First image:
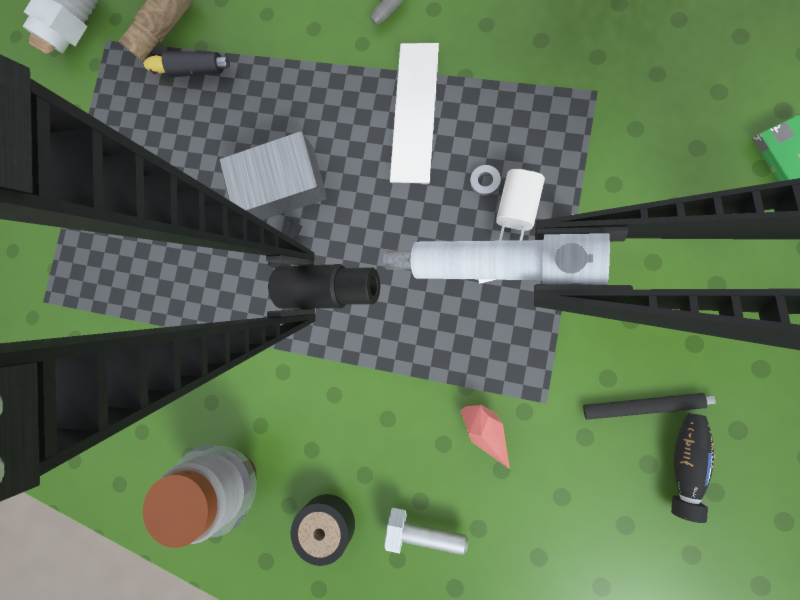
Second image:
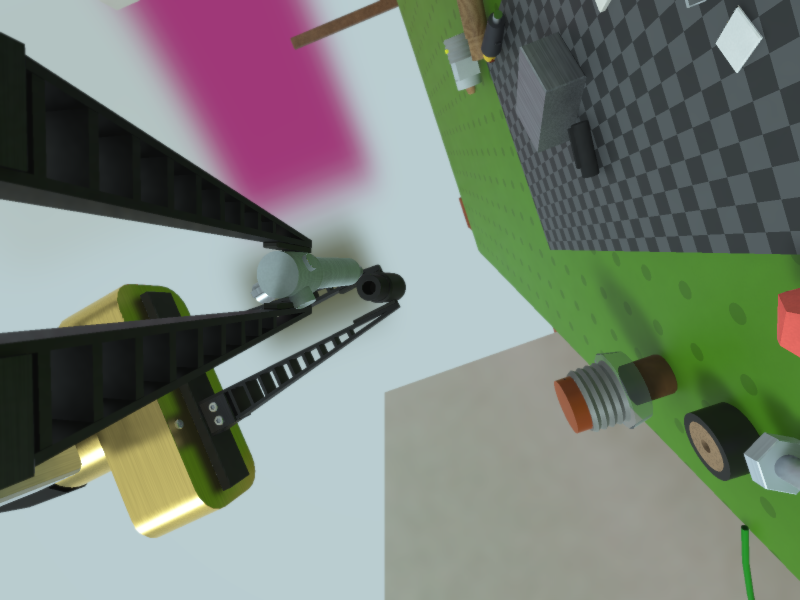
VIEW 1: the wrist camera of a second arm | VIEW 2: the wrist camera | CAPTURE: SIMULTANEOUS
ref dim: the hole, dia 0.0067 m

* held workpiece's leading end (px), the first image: (386, 260)
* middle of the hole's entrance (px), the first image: (373, 285)
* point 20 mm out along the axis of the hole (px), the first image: (429, 284)
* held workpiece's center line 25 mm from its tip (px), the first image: (458, 260)
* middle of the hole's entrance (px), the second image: (368, 287)
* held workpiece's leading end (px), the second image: (357, 271)
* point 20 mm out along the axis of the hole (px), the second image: (352, 287)
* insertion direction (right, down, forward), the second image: [0.28, -0.03, 0.96]
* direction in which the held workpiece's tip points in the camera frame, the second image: [0.29, -0.08, 0.96]
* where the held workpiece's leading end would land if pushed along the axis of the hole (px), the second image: (360, 271)
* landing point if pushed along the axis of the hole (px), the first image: (373, 260)
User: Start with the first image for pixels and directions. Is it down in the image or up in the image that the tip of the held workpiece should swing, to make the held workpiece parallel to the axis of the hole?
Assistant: down
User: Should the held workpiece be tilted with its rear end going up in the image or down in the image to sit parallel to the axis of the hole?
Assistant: up
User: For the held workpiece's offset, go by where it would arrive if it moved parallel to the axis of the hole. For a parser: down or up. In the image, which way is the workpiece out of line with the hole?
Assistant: up
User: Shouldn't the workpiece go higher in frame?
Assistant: No
